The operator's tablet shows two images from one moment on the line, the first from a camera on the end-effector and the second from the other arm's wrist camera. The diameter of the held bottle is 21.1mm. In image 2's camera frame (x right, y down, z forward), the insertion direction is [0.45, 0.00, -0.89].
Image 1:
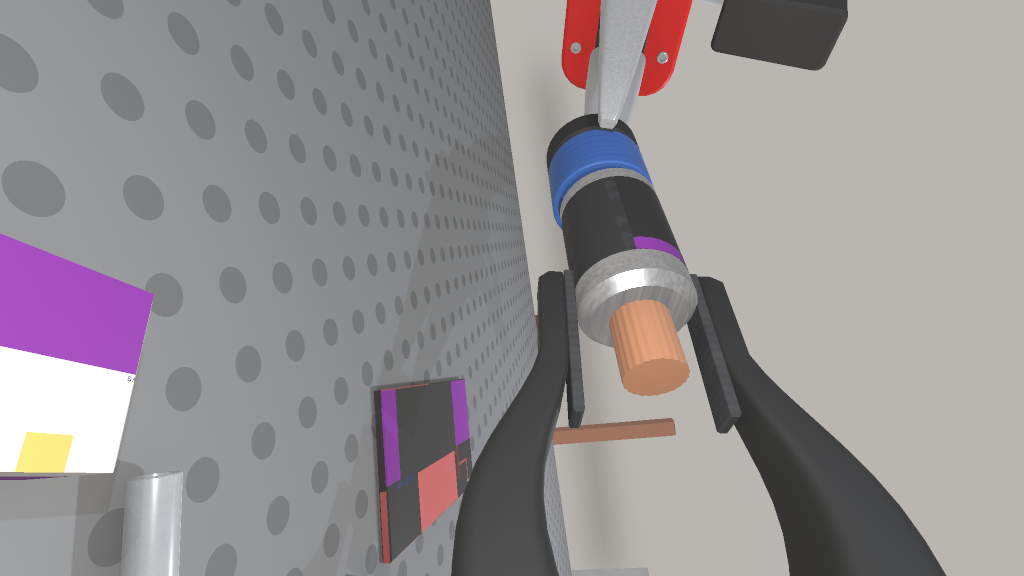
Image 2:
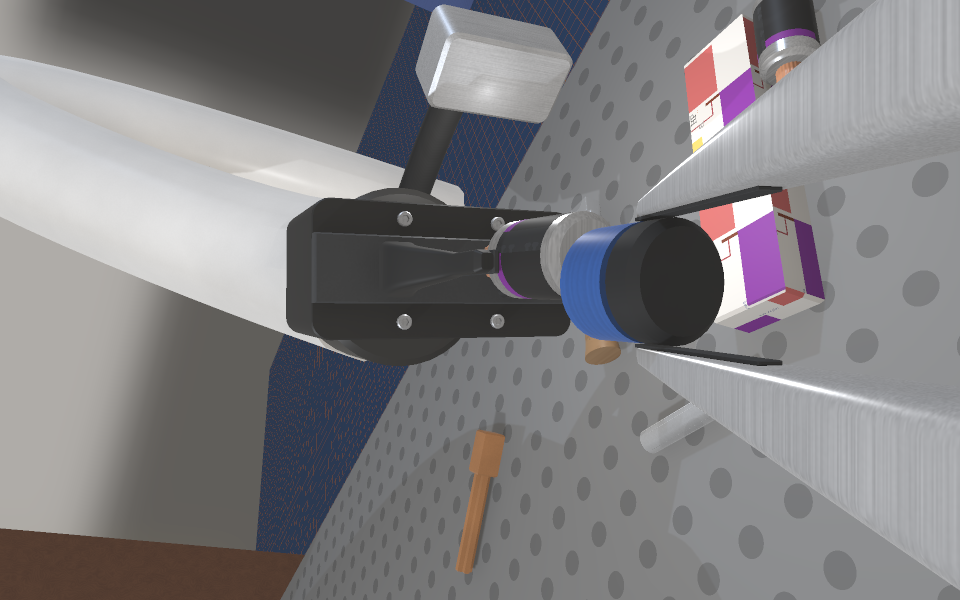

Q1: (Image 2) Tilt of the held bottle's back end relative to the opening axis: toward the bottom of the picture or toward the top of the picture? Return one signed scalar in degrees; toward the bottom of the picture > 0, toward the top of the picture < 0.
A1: -1

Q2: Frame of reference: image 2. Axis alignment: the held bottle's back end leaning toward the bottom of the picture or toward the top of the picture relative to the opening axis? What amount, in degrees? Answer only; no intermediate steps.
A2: Up, 1°

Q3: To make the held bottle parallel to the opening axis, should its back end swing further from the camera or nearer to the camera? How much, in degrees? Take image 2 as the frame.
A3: 0°

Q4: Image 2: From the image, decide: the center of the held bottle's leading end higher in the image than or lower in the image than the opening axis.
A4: Higher

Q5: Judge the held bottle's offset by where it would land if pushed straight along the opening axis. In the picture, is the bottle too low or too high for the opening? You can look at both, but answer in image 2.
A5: It's too high in the picture.

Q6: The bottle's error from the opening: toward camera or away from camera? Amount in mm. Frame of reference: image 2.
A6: Away from camera, 2.3 mm.
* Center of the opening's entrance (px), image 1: (603, 205)
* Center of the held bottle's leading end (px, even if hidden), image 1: (606, 204)
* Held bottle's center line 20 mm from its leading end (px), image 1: (623, 265)
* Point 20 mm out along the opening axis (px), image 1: (617, 262)
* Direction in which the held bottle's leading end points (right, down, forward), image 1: [-0.03, -0.72, 0.70]
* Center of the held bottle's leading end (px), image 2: (590, 255)
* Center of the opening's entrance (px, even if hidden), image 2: (606, 284)
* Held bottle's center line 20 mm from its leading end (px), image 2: (543, 258)
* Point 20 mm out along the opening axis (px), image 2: (556, 285)
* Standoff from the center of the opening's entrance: 0.84 cm
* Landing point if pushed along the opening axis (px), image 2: (612, 253)
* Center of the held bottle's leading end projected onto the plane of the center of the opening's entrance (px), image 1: (600, 182)

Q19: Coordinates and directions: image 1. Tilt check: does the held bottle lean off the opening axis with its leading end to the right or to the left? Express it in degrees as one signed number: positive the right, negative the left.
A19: -1

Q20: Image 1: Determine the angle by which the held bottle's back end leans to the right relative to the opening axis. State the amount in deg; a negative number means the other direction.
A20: +1
